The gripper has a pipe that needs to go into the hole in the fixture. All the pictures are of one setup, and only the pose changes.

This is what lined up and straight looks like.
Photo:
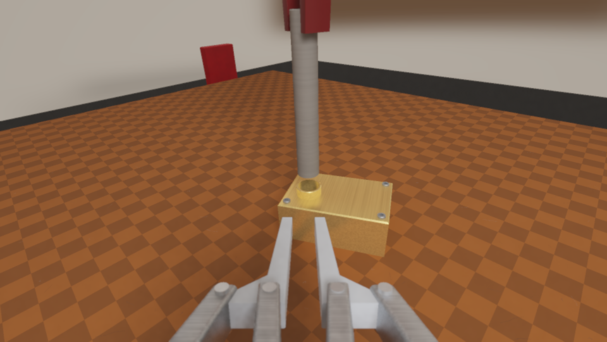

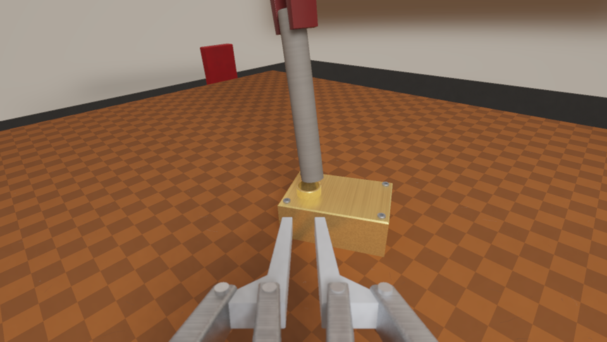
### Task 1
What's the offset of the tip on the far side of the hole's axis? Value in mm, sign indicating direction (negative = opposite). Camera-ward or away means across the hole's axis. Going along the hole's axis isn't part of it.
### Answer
-10.8
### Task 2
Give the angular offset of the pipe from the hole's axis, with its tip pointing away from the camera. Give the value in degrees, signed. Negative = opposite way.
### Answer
-9.4
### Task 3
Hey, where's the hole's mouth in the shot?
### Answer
(308,185)
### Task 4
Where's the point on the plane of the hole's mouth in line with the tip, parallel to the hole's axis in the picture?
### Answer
(312,192)
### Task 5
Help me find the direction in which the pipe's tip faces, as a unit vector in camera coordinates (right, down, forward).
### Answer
[0.13, 0.93, 0.35]

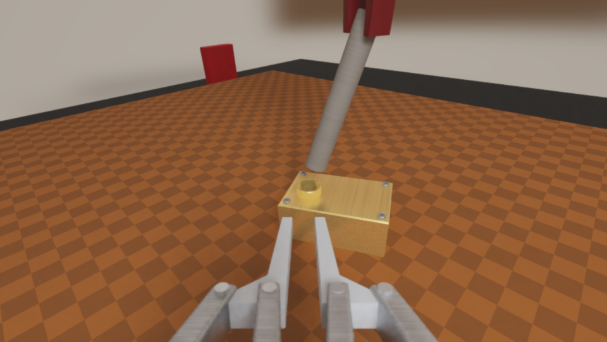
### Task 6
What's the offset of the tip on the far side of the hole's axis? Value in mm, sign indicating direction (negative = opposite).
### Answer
4.5
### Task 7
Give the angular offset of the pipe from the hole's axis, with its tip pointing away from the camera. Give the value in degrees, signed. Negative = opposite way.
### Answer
-4.6
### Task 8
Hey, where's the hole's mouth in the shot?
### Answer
(308,185)
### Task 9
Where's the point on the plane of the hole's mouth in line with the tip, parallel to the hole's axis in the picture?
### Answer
(315,182)
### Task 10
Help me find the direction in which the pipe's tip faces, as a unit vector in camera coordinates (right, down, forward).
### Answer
[-0.29, 0.86, 0.42]

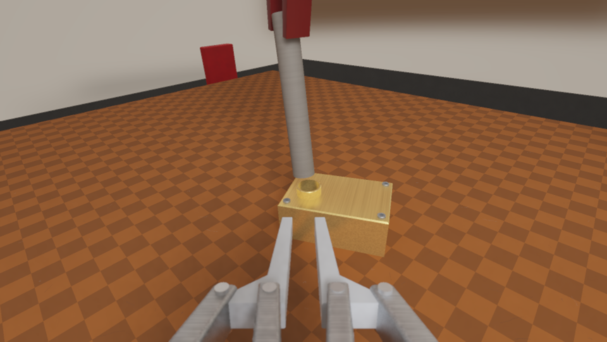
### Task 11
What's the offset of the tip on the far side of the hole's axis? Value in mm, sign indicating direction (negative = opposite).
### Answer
-1.2
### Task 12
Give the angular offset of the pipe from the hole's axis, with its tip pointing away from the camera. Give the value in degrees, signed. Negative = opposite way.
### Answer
-9.1
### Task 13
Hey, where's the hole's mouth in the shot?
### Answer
(308,185)
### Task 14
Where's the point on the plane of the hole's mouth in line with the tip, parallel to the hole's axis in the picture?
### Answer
(304,186)
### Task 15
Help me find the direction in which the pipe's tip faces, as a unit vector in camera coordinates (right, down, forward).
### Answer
[0.11, 0.93, 0.36]

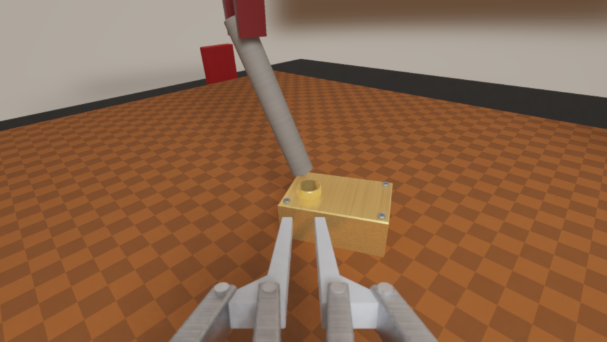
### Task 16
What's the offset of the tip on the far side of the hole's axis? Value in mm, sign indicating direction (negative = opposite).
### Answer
-2.3
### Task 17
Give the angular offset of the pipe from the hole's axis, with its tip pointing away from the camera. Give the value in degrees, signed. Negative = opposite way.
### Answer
-4.5
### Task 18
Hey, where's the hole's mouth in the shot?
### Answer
(308,185)
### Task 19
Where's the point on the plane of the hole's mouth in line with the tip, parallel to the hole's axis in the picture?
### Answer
(303,187)
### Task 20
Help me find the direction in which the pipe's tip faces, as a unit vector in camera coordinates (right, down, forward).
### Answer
[0.36, 0.84, 0.41]

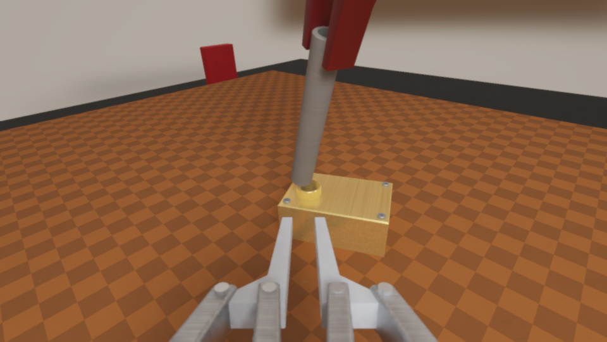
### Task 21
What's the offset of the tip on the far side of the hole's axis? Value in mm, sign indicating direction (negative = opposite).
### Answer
-1.8
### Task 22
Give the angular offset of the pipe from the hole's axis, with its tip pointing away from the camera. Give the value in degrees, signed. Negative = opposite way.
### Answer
18.1
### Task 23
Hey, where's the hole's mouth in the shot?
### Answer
(308,185)
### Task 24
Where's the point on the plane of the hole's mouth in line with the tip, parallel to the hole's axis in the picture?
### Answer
(301,186)
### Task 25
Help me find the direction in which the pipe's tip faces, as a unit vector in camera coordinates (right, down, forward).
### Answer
[-0.13, 0.66, 0.74]

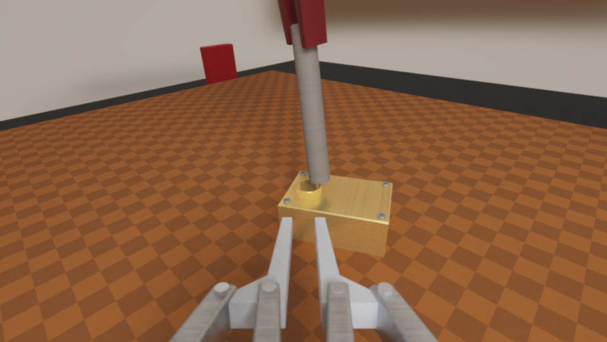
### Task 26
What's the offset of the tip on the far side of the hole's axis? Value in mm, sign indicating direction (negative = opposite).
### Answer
0.5
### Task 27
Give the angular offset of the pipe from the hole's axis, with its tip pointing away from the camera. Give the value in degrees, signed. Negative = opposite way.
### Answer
-10.3
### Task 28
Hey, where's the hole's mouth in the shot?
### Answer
(308,185)
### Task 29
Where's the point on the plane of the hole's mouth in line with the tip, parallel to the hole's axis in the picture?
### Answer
(319,184)
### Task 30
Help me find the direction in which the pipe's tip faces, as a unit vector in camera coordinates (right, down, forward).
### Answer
[0.12, 0.93, 0.33]

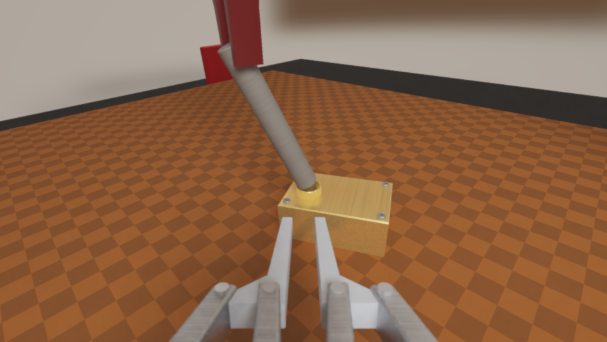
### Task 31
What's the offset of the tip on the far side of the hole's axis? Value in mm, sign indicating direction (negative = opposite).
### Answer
-0.7
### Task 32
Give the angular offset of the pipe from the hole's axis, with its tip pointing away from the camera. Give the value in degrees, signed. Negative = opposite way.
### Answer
6.8
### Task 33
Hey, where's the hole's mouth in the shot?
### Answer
(308,185)
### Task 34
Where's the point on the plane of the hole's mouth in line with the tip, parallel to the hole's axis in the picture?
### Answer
(306,185)
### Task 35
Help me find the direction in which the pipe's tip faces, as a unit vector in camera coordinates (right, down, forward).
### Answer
[0.40, 0.73, 0.55]
